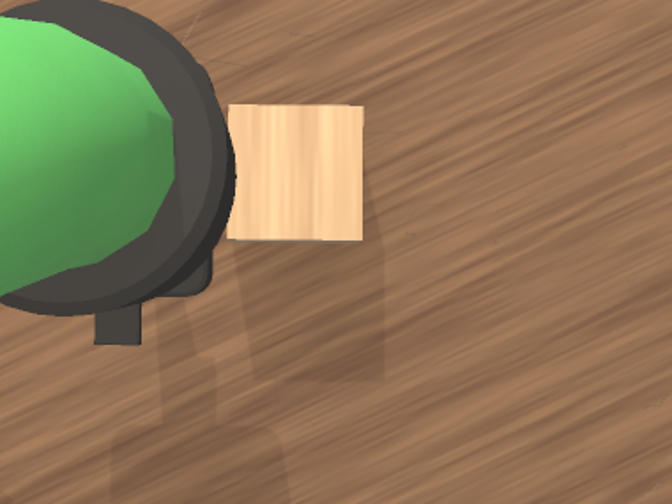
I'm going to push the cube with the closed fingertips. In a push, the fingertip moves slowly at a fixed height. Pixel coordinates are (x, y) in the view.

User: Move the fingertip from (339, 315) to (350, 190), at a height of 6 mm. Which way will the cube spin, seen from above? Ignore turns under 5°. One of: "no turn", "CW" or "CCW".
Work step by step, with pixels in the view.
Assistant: In the view, it goes mostly up.
The center of mass is at (294, 177).
The push's line passes right of the center of mass.
Pushing up, right of the center of mass, turns it counterclockwise.
Answer: CCW
